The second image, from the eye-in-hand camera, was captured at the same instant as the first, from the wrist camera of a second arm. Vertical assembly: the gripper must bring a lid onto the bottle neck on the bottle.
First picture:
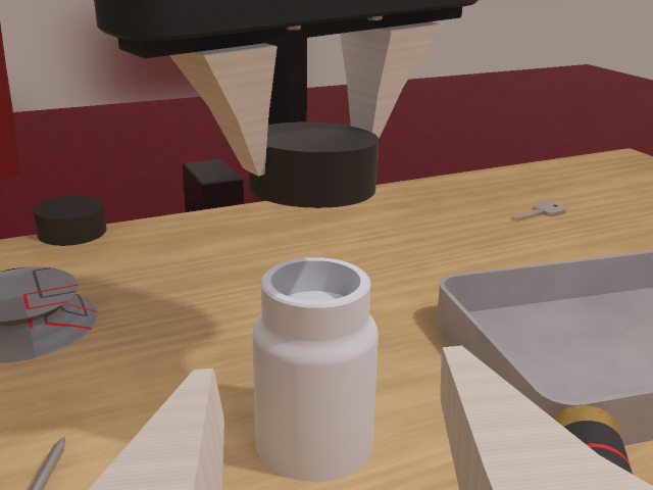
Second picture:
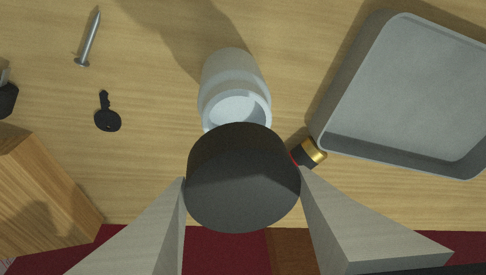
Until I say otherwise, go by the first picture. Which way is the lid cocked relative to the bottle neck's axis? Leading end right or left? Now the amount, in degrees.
left, 1.3°
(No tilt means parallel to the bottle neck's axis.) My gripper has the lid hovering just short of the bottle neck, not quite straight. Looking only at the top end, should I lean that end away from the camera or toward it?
Toward the camera.
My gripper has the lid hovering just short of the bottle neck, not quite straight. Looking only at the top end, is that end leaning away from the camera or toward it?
Away from the camera.
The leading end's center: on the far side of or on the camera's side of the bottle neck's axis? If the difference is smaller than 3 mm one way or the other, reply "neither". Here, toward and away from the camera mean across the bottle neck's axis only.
neither
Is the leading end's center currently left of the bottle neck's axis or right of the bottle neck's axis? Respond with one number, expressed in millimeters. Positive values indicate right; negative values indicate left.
-1.8
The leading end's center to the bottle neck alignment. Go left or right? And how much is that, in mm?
right, 1.8 mm
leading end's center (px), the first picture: [312, 188]
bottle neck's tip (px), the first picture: [315, 279]
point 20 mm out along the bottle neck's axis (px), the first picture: [316, 233]
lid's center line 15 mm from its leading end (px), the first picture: [313, 148]
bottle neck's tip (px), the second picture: [237, 122]
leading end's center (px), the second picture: [238, 165]
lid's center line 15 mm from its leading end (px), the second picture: [242, 187]
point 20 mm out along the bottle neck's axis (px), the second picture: [239, 141]
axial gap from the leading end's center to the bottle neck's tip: 39.1 mm
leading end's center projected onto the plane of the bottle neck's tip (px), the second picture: [233, 123]
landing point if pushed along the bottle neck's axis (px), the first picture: [311, 281]
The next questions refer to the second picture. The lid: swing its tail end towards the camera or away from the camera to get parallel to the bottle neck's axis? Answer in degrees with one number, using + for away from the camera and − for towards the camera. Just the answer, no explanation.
1.2
